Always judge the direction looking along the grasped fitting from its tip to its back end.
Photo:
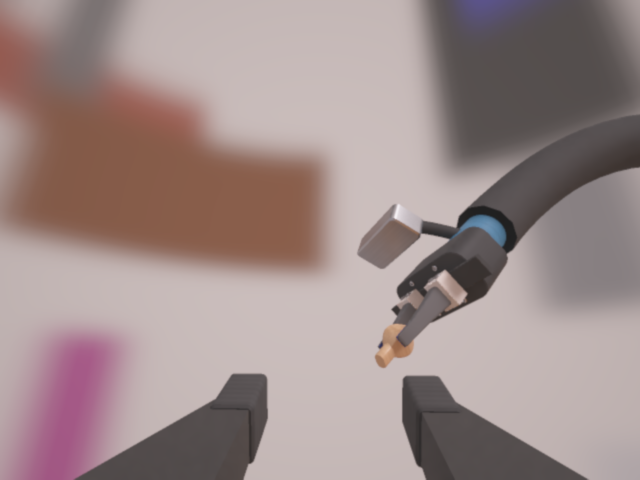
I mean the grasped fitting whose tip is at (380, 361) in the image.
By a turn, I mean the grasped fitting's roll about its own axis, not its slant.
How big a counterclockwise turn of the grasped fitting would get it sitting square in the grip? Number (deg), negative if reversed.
+30.0

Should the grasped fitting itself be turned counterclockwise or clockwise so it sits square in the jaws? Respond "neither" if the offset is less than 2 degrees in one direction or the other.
Counterclockwise
